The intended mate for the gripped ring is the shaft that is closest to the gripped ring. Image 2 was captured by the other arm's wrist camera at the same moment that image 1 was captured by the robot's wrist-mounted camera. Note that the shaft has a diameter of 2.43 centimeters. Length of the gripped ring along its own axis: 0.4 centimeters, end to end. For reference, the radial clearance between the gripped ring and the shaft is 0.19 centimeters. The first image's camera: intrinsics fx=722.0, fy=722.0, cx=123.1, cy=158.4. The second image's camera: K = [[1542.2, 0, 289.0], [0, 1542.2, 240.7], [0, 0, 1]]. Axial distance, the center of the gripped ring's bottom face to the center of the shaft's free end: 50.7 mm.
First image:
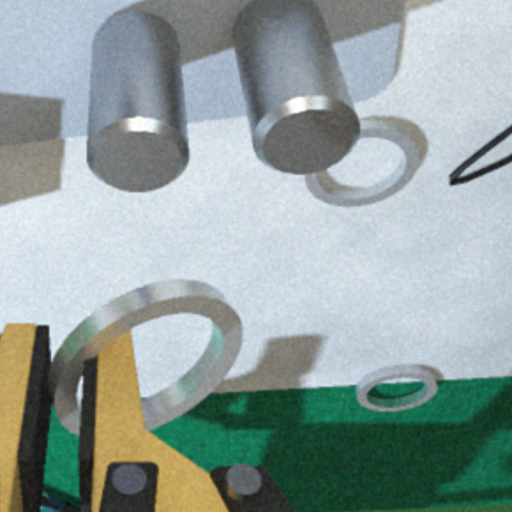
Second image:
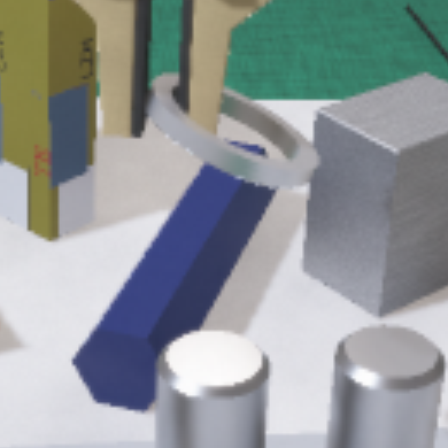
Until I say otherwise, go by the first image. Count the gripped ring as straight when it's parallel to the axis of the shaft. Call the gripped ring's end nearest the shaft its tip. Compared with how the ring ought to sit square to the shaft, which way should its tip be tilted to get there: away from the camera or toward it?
Toward it
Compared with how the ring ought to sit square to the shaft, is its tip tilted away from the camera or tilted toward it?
Away from the camera
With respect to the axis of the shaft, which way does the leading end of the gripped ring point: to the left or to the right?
left
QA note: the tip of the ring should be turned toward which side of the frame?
Right
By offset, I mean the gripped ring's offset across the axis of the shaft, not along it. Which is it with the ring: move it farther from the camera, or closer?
Move it farther from the camera, 2 mm.
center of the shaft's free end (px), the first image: (138, 162)
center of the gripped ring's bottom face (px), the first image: (142, 353)
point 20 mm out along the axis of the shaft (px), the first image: (139, 229)
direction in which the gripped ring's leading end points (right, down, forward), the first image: [-0.38, -0.56, 0.74]
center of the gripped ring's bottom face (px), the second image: (227, 139)
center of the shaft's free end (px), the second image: (214, 357)
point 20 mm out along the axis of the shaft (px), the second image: (219, 277)
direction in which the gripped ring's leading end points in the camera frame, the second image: [-0.44, 0.83, 0.35]
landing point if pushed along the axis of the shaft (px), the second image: (215, 352)
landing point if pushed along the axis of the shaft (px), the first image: (138, 156)
